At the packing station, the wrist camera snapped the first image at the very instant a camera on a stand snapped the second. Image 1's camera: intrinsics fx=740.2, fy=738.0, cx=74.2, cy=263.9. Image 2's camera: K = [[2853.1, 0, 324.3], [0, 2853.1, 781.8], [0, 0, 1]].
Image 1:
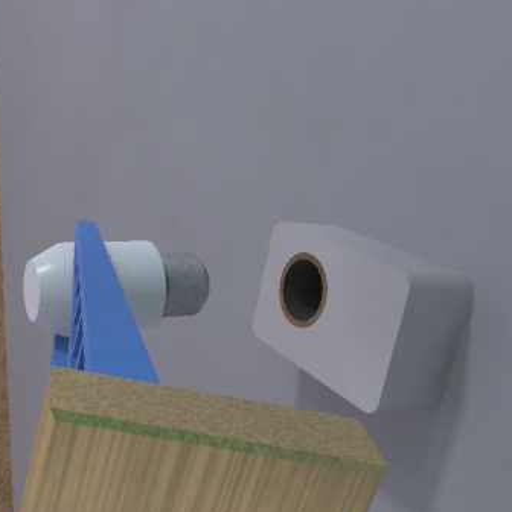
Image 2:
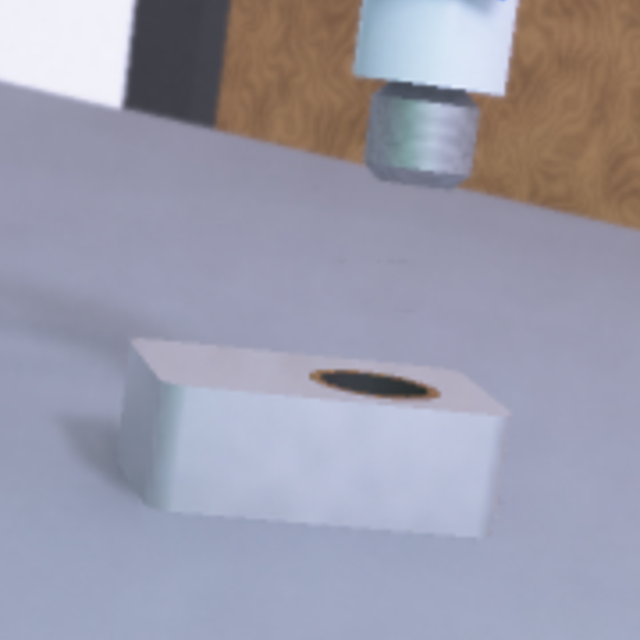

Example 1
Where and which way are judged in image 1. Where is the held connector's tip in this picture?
(198,283)
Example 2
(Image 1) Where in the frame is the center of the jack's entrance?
(302,290)
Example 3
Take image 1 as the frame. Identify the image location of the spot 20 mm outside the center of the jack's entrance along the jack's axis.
(235,287)
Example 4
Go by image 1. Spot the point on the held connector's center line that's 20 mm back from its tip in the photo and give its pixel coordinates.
(123,286)
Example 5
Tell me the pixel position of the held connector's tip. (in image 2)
(414,184)
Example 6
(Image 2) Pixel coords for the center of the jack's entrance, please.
(374,384)
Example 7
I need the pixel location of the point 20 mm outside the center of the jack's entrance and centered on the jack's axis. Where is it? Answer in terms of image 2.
(394,248)
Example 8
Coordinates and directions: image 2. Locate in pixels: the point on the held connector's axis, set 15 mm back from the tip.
(429,78)
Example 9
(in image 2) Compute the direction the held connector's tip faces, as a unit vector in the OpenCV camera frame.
[-0.13, 0.96, 0.23]
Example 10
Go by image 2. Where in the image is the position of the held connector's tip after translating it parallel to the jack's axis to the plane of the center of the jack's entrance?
(385,385)
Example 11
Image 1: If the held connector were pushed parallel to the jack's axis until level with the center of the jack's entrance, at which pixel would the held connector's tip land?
(298,287)
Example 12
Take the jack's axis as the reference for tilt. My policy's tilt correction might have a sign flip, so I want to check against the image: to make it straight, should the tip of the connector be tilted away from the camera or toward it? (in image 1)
The tip should be tilted away from the camera.
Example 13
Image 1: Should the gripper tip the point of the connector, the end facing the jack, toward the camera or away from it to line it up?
Away from it
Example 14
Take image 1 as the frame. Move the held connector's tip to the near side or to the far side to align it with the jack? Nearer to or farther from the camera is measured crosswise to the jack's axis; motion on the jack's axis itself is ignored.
near side
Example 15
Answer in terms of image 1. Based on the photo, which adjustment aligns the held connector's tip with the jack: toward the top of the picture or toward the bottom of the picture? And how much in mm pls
0.5 mm down
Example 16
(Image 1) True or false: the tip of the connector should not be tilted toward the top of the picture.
True
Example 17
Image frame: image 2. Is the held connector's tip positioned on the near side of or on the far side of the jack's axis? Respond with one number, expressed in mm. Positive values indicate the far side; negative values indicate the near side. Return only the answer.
0.4
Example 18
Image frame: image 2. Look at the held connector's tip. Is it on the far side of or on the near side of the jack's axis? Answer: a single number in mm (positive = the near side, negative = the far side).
-0.4
